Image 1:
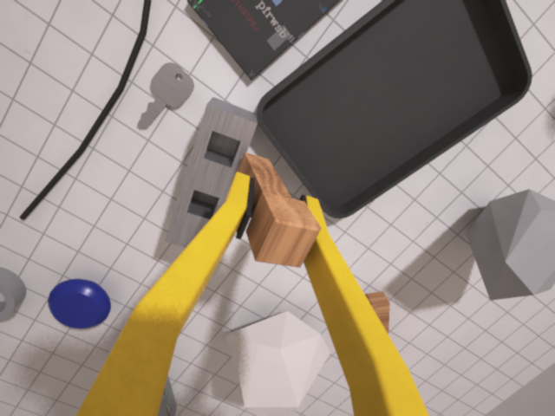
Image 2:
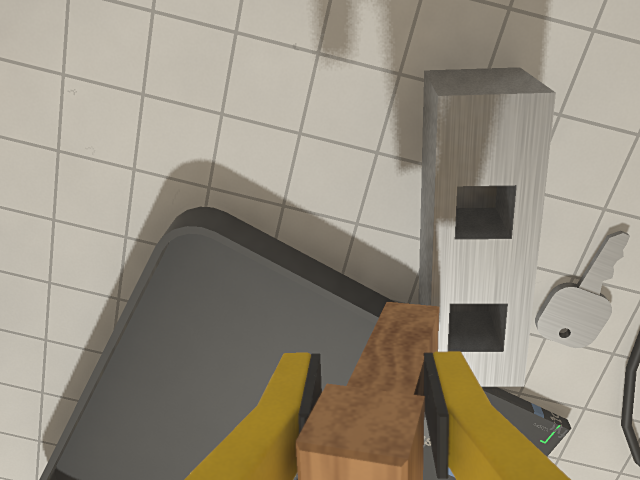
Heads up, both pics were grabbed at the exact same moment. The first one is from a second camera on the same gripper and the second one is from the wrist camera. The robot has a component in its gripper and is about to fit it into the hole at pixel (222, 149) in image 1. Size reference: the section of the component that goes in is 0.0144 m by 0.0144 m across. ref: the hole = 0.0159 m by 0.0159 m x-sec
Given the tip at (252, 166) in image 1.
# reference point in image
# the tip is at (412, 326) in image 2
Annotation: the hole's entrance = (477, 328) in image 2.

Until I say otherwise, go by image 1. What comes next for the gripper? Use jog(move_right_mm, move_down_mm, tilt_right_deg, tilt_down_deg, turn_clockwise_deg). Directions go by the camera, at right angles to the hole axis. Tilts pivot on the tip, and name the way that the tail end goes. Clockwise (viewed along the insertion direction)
jog(-16.0, -9.1, -10, -9, 1)
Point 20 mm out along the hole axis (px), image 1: (219, 159)
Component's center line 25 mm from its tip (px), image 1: (262, 188)
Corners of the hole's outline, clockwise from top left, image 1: (212, 130), (240, 141), (231, 167), (203, 158)
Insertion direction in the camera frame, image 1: [-0.08, -0.40, 0.91]
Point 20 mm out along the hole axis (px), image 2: (490, 370)
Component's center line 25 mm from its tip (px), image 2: (396, 372)
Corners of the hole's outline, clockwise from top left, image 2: (449, 303), (508, 303), (503, 351), (447, 351)
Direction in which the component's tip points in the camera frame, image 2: [0.29, -0.32, 0.90]
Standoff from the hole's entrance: 3.2 mm
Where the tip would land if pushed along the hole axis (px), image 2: (412, 320)
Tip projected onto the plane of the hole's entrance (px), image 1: (251, 165)
